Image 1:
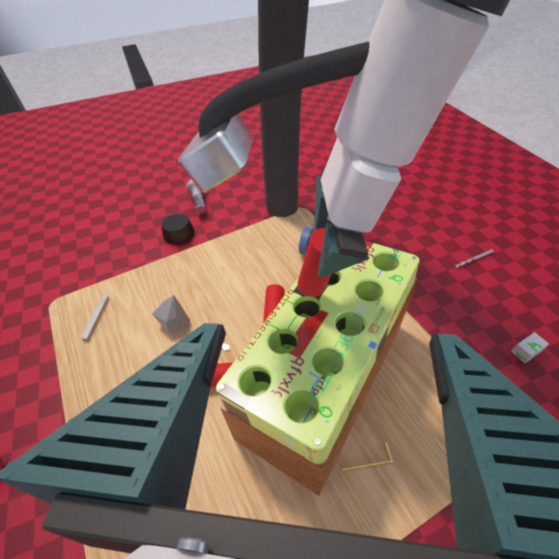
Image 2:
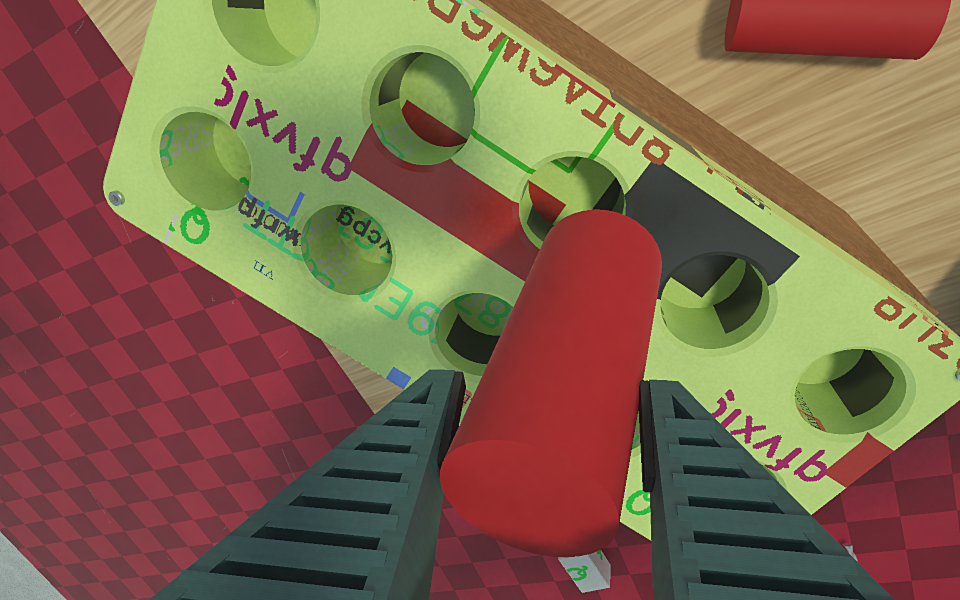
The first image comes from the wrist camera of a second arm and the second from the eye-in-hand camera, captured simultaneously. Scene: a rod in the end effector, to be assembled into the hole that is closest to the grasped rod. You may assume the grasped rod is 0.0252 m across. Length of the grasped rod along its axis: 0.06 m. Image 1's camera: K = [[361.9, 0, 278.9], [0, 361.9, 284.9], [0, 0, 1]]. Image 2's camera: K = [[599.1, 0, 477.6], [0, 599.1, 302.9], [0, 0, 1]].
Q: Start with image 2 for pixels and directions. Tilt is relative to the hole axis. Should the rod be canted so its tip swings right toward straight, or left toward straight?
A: Left
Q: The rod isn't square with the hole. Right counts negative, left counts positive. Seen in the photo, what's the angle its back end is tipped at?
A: 9.8°
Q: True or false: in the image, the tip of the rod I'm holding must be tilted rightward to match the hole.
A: False
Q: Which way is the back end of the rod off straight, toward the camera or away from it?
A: Away from the camera, by 13.3°.
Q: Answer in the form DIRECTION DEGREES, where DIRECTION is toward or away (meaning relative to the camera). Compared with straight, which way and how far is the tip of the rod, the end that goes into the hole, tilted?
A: toward 13.3
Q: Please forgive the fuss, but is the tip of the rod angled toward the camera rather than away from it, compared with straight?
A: Yes
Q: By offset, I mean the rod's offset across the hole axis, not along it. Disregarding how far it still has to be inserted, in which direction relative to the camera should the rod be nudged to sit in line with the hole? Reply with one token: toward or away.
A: toward
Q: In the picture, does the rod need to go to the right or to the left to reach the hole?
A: It needs to go to the left.
